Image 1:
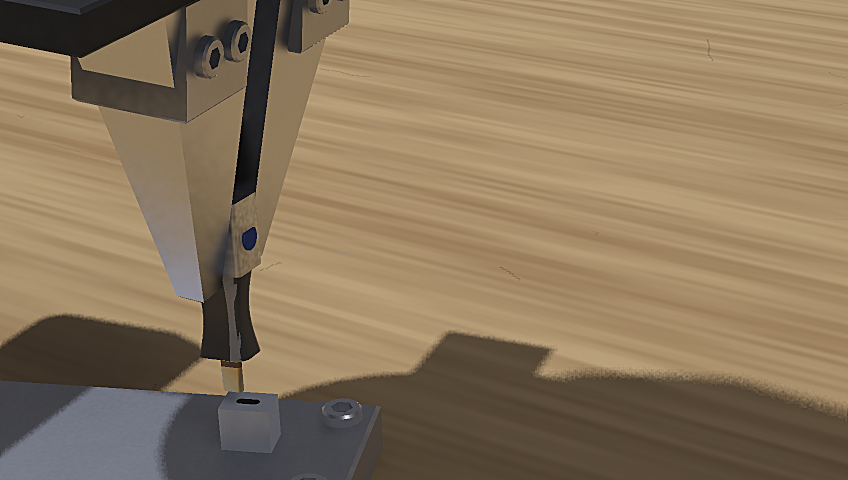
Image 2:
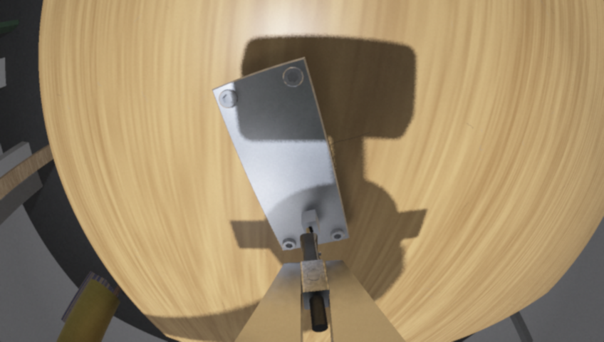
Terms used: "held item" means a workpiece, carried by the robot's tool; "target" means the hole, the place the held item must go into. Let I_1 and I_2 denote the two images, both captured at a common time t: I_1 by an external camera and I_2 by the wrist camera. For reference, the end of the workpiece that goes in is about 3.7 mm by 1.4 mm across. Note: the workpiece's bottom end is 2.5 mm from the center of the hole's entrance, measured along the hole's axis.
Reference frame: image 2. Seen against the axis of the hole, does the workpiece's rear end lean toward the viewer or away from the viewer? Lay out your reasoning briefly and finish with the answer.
Tip at [307, 230]
30 mm back along its center line: [315, 292]
If it were straight, that would be at [307, 295]
The difference has a component of 2.8 px toward the viewer
At about 1.54 px/mm, that's 2.8 / 1.54 = 1.8 mm
Its rear end leans asin(1.8 / 30) = 3° that way, so its tip points away from the viewer
Final answer: Toward
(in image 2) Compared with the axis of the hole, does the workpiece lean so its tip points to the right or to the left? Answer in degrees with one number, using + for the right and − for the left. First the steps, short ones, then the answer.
Tip at [307, 230]
30 mm back along its center line: [315, 292]
If it were straight, that would be at [307, 295]
The difference has a component of 7.7 px to the right
At about 3.3 px/mm, that's 7.7 / 3.3 = 2.3 mm
Its rear end leans asin(2.3 / 30) = 4° that way, so its tip points to the left
Final answer: -4
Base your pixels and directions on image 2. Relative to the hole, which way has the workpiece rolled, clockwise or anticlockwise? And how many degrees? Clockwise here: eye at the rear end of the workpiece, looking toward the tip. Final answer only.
12 degrees clockwise
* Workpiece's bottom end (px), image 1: [233, 390]
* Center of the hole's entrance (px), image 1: [248, 401]
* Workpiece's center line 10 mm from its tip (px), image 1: [228, 332]
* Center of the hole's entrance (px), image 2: [310, 229]
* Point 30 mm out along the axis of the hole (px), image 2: [312, 291]
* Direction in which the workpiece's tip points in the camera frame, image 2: [-0.06, -0.41, 0.91]
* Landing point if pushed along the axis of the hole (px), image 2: [307, 226]
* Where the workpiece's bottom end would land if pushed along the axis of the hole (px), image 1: [235, 403]
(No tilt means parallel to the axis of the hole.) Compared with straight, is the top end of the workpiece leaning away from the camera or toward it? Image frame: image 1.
Away
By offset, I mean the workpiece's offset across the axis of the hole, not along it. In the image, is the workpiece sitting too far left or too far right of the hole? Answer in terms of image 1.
Left
